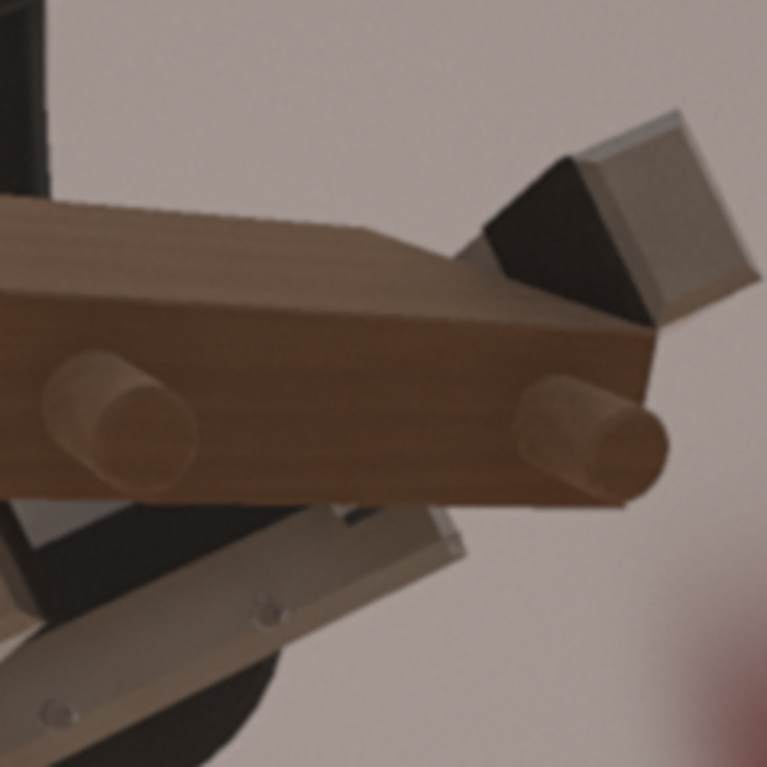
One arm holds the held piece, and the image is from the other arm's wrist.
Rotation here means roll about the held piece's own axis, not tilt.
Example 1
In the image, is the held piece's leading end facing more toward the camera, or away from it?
Toward
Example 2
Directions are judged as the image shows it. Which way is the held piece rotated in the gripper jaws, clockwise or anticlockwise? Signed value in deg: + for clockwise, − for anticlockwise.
26
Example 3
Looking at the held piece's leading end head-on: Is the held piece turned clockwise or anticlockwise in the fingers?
Clockwise
